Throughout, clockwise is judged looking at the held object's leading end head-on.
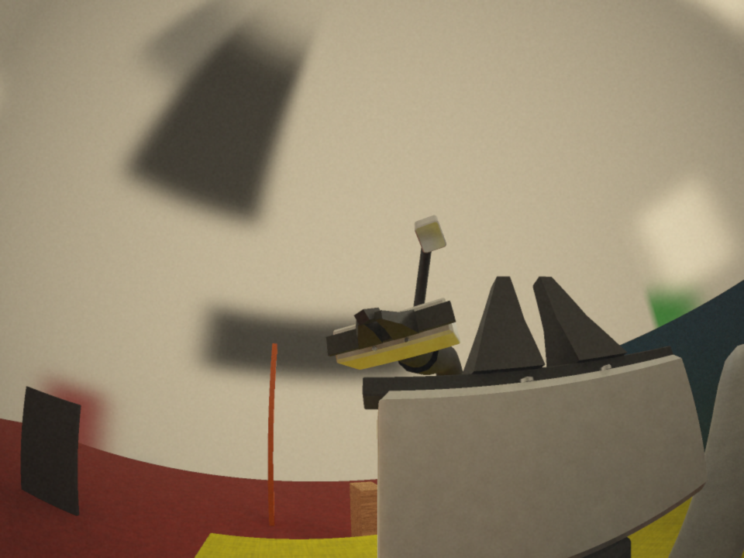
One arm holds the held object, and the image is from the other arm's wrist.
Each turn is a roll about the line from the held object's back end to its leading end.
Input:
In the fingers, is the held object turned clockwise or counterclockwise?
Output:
counterclockwise

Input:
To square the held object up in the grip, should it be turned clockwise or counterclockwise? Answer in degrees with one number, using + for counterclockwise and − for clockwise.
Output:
-15.8
